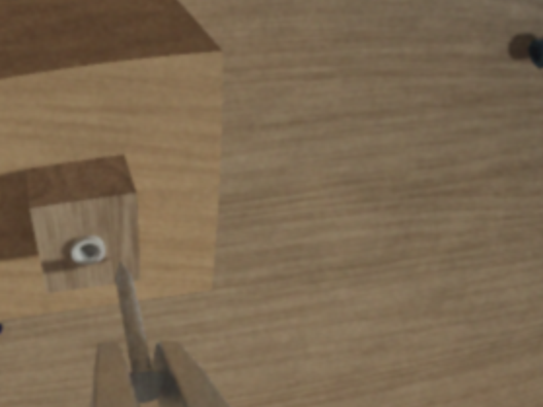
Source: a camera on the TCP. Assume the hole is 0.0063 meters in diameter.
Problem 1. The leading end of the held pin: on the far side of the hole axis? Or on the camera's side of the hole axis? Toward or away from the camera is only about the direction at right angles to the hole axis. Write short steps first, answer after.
Tip at [120, 262], hole at [88, 252]
Gap along the axis ≈ 0.2 mm
Pushed straight in, it lands at [120, 261]
Its miss has a component of 15.4 px away from the camera
Scale that way ≈ 2.27 px/mm
Offset = 15.4 / 2.27 = 6.8 mm
Answer: Far side
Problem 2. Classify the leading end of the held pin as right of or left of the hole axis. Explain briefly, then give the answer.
Tip at [120, 262], hole at [88, 252]
Gap along the axis ≈ 0.2 mm
Pushed straight in, it lands at [120, 261]
Its miss has a component of 29.0 px right
Scale that way ≈ 3.07 px/mm
Offset = 29.0 / 3.07 = 9.4 mm
Answer: Right
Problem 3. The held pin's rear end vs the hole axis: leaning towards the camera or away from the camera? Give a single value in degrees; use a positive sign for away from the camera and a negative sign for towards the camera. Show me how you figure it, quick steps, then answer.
Tip at [120, 262]
50 mm back along its center line: [142, 375]
If it were straight, that would be at [147, 386]
The difference has a component of 11.0 px towards the camera
At about 2.13 px/mm, that's 11.0 / 2.13 = 5.2 mm
Its rear end leans asin(5.2 / 50) = 6° that way, so its tip points away from the camera
Answer: -6
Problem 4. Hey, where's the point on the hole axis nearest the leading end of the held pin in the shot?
[88, 253]
